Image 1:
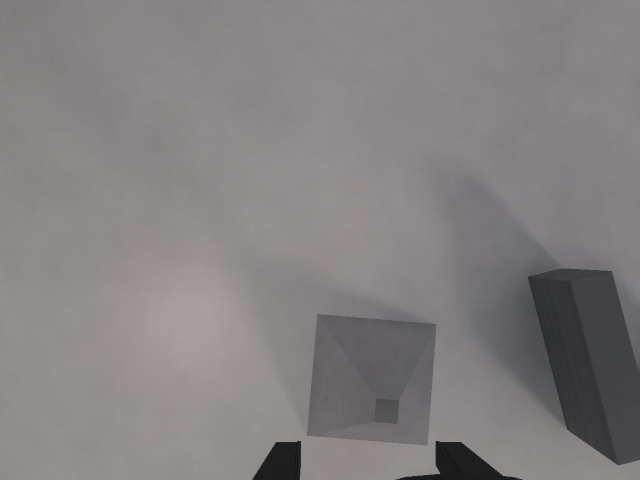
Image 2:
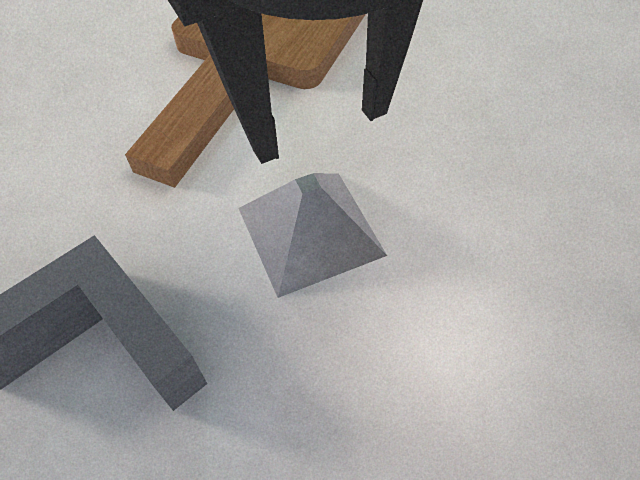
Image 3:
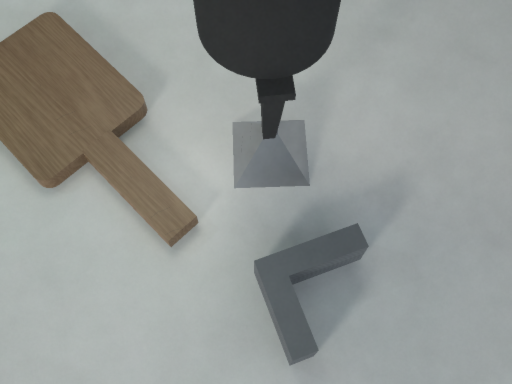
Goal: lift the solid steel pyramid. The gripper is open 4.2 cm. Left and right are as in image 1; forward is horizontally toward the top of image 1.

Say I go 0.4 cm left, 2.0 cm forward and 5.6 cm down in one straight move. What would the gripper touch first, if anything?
The solid steel pyramid
